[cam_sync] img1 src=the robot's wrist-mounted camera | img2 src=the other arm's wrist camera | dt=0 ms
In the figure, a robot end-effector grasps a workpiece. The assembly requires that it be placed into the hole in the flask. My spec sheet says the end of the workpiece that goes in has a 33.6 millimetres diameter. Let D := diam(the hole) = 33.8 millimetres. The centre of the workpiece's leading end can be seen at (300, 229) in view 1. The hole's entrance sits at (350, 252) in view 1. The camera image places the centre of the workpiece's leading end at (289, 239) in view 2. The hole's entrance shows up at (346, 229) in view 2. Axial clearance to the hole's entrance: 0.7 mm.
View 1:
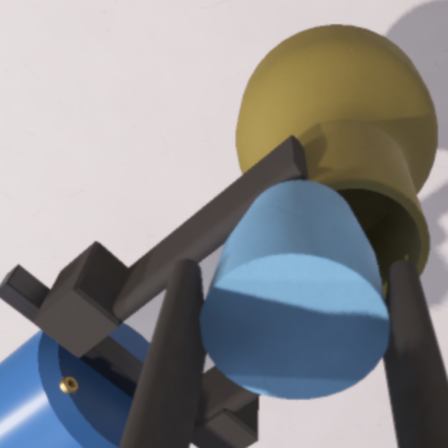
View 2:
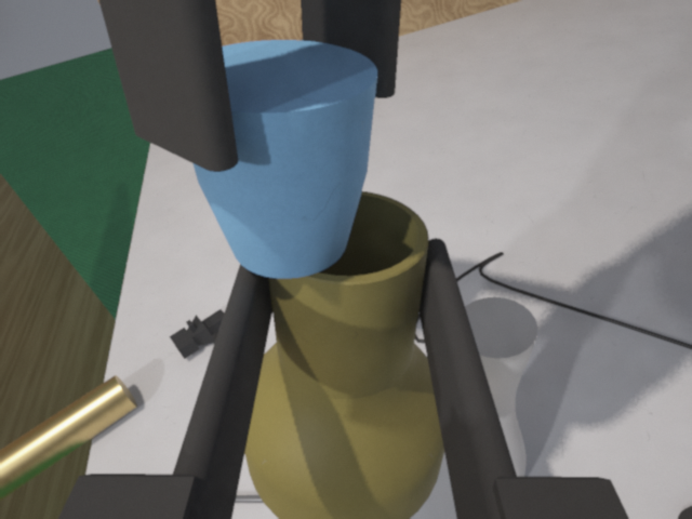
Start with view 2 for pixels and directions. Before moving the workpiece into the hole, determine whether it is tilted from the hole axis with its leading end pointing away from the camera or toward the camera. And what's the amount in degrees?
3° away
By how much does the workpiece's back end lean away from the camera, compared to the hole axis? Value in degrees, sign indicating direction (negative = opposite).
-3
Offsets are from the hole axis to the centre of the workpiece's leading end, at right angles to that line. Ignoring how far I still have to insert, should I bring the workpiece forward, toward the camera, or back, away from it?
I should bring it back.
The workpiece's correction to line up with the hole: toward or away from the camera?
Away
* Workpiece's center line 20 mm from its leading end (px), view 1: (297, 279)
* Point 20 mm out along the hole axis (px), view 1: (356, 300)
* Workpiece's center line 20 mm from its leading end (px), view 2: (283, 160)
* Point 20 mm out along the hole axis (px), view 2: (347, 150)
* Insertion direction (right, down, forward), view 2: [-0.01, 0.79, 0.61]
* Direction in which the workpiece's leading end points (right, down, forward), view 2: [-0.01, 0.76, 0.65]
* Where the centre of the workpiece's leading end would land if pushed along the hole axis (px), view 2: (290, 242)
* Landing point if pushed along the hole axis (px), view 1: (300, 228)
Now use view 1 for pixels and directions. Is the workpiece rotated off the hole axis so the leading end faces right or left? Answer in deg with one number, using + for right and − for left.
2
